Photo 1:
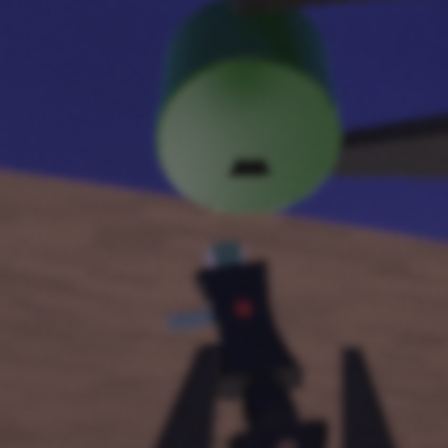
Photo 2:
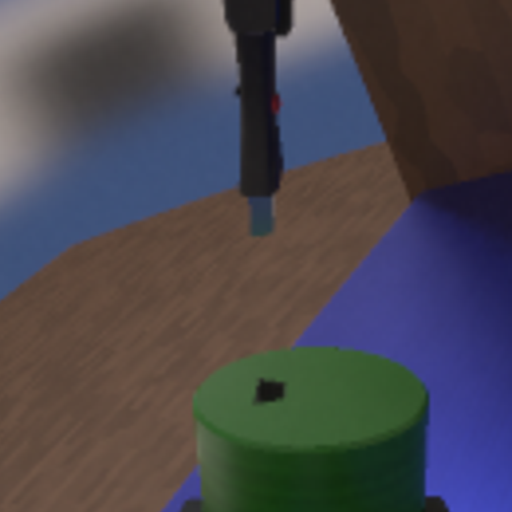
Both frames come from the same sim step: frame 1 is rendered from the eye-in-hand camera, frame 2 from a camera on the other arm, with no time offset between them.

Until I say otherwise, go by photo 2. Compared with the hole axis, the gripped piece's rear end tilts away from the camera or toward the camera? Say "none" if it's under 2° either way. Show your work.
If it were straight, the gripped piece would be seen about 75° from end-on
It's seen about 65° from end-on
Its rear end leans 75 - 65 = 10° toward the camera, so its leading end points away from the camera
Final answer: Toward
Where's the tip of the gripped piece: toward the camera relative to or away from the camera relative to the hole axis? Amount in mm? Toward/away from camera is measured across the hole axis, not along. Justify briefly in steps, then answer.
Photo 2: leading end at [264, 227], hole at [270, 390]
Photo 1: leading end at [224, 248], hole at [249, 167]
Let g be the gap along the axis, d the offset away from photo 2's camera, and s the offset to the right in photo 2
s ≈ 0.1 mm
In photo 2 it looks 23.0 mm out along the axis: 0.9 g + 0.43 d = 23.0
In photo 1 it looks -4.7 mm across the axis (right is positive): -0.99 d - 0.11 s = -4.7
Solving: g = 23.3 mm, d = 4.7 mm
Final answer: Away, 4.7 mm
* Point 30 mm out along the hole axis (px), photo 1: [253, 270]
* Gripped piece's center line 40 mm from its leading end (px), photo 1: [272, 422]
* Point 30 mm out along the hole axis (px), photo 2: [262, 188]
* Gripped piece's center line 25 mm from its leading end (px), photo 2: [257, 54]
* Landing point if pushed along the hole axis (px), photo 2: [270, 377]
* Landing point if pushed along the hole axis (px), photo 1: [224, 170]
